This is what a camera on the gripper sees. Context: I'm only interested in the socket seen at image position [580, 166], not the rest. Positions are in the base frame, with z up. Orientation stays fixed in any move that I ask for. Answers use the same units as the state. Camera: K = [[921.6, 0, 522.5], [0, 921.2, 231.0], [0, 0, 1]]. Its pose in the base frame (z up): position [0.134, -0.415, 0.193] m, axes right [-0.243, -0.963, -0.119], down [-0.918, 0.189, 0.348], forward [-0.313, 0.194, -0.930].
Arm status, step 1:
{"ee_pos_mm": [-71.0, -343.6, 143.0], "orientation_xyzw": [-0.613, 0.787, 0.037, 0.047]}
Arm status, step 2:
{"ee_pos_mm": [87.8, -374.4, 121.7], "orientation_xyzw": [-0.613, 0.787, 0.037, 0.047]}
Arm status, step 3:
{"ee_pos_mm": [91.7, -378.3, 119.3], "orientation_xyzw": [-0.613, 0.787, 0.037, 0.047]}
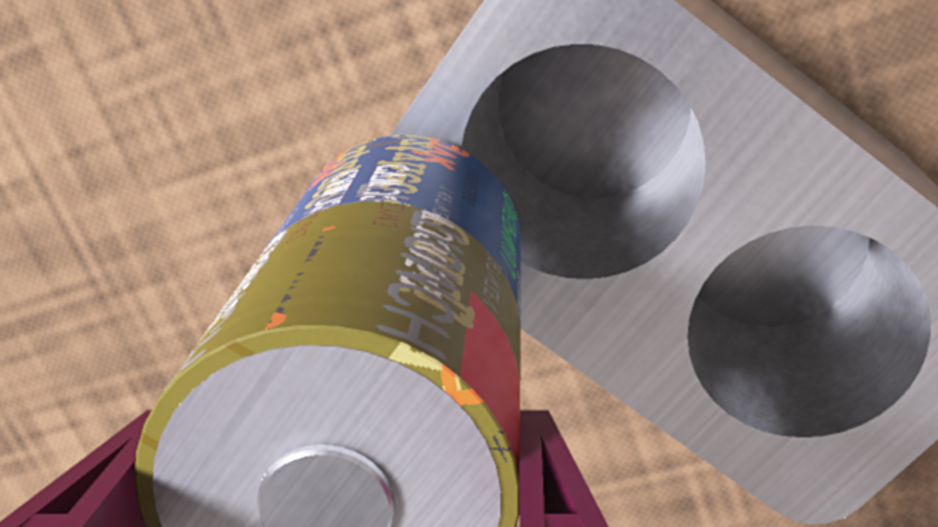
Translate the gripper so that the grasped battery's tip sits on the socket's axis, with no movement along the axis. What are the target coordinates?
[96.9, -405.2, 119.3]
